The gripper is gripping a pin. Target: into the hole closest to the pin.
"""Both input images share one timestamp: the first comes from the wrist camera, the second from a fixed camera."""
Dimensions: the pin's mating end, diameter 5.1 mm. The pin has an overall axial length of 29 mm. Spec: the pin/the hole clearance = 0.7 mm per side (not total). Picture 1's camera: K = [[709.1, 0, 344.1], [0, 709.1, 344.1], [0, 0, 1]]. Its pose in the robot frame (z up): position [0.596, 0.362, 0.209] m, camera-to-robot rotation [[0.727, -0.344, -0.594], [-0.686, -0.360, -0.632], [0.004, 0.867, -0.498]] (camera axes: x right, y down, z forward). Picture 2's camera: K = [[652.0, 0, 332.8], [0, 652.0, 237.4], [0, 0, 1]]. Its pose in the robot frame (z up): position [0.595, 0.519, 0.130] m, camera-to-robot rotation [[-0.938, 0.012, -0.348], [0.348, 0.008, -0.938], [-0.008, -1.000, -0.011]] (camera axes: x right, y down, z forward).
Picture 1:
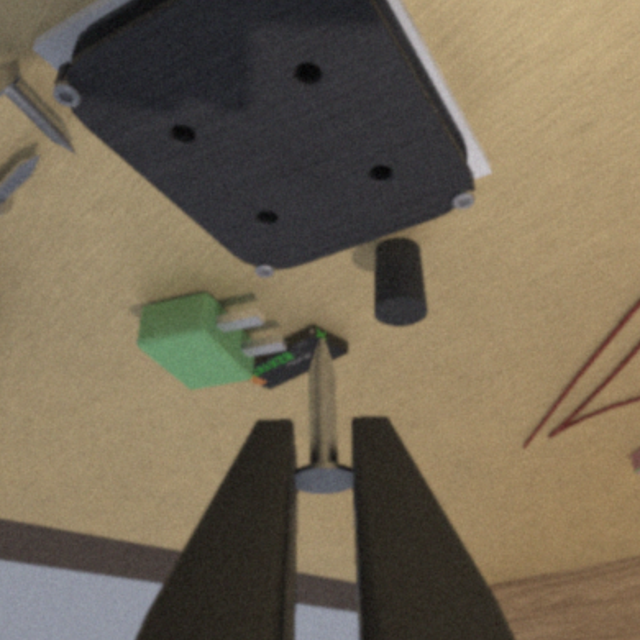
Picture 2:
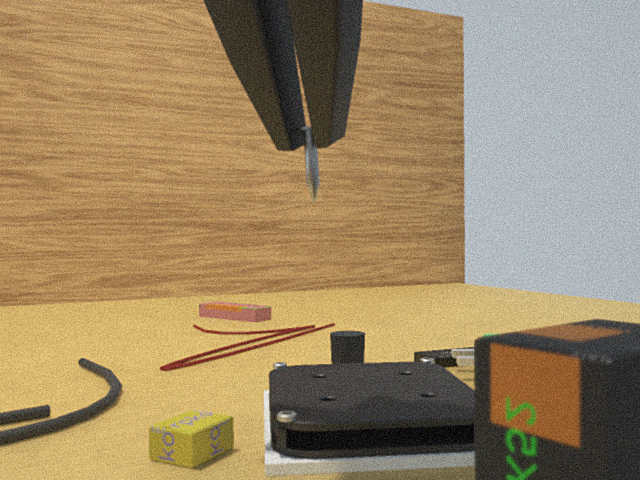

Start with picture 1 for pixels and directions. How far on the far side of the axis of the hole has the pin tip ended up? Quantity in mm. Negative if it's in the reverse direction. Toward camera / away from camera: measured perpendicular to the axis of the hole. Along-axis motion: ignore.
-2
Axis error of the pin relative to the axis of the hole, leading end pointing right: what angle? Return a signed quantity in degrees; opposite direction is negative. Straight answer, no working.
-1.4
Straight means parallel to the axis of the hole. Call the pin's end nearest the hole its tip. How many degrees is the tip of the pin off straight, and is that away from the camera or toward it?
3.4°, away from the camera
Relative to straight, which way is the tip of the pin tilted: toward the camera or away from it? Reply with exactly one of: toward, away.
away
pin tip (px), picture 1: (321, 338)
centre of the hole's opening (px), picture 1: (308, 75)
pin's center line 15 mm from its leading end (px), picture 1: (322, 409)
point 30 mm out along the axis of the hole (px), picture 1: (305, 166)
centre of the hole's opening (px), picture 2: (328, 398)
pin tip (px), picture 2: (314, 202)
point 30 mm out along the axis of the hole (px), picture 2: (327, 321)
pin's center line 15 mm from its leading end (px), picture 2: (311, 163)
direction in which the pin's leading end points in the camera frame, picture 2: [0.06, 1.00, 0.05]
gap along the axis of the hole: 76 mm
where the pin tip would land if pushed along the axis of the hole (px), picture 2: (315, 398)
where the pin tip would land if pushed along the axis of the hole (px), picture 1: (325, 68)
